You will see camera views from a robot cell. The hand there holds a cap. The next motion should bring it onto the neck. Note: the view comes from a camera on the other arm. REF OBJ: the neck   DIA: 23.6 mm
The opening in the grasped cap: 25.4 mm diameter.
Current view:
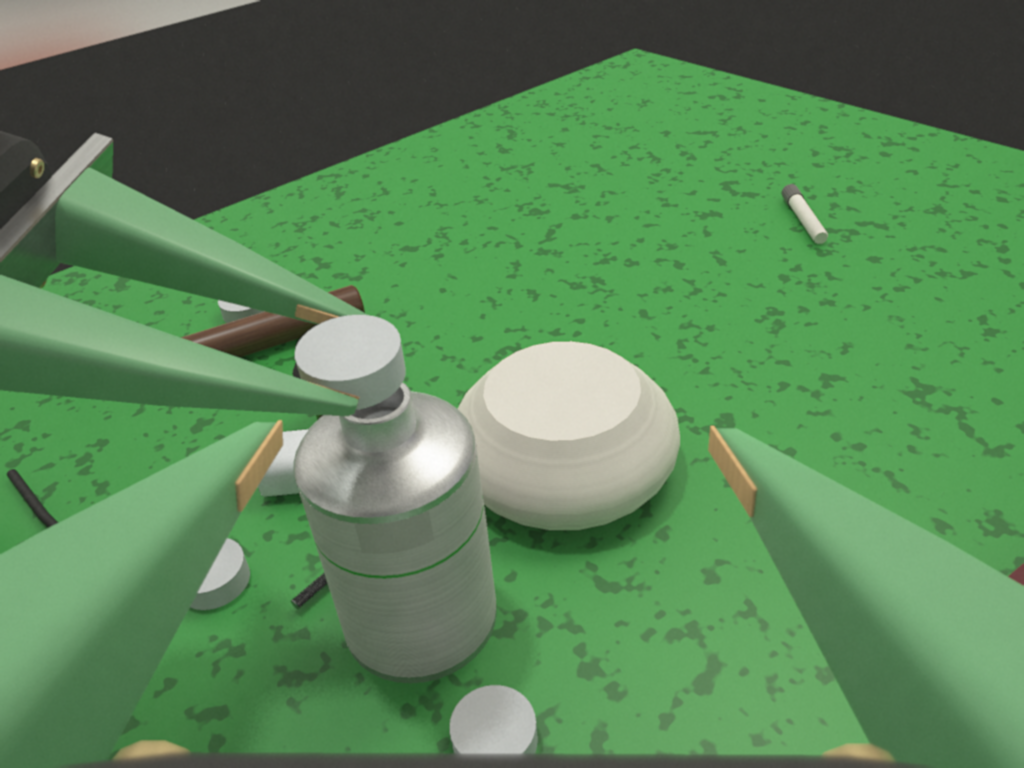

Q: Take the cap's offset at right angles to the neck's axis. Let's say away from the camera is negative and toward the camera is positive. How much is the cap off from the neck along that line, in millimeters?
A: +16.7 mm

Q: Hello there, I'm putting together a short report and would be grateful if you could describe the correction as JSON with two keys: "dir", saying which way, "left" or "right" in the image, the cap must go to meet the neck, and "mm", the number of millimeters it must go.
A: {"dir": "right", "mm": 4.0}

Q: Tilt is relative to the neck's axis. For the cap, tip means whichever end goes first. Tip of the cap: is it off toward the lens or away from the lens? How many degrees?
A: Away from the lens, 2°
